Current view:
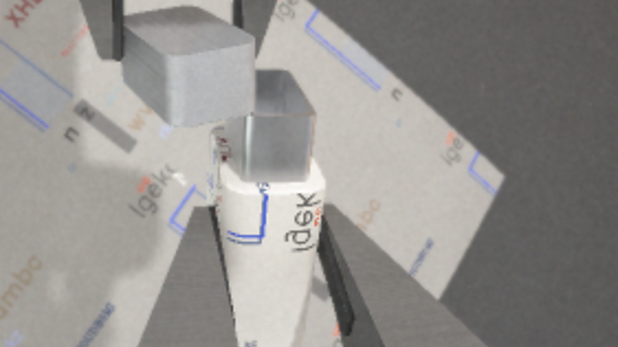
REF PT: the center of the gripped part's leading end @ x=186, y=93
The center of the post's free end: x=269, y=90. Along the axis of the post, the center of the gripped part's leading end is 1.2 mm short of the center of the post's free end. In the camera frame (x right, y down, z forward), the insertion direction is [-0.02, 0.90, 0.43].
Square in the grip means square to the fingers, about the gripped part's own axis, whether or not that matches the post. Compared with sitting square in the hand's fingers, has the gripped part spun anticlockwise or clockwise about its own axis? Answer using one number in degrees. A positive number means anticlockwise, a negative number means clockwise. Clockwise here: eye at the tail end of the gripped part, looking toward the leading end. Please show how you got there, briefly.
Across its leading end, its midline runs from x=143, y=102 to x=227, y=85
Square in the fingers, that would run from x=140, y=96 to x=231, y=91
So it's rolled about 23° anticlockwise
So: 23
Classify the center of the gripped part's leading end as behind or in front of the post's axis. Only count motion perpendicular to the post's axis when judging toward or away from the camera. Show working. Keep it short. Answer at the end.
Leading end at x=186, y=93, post at x=269, y=90
Gap along the axis ≈ 1.2 mm
Pushed straight on, it lands at x=185, y=99
Its miss has a component of 13.1 px toward the viewer
Scale that way ≈ 1.83 px/mm
Offset = 13.1 / 1.83 = 7.2 mm
So: In front
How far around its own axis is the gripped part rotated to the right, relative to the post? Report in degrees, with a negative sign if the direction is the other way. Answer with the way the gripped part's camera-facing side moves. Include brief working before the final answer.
Across its leading end, its midline runs from x=143, y=102 to x=227, y=85
Matched to the post, that would run from x=140, y=97 to x=231, y=90
So it's rolled about 18° to the right
So: 18
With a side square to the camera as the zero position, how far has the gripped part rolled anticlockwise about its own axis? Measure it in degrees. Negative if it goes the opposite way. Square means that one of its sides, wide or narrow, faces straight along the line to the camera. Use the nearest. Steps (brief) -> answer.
Across its leading end, its midline runs from x=143, y=102 to x=227, y=85
Square to the camera, that would run from x=140, y=96 to x=231, y=91
So it's rolled about 22° anticlockwise
So: 22
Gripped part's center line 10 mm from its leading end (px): x=183, y=44
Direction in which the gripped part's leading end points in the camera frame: [0.06, 0.90, 0.44]
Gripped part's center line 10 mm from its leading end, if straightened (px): x=187, y=43
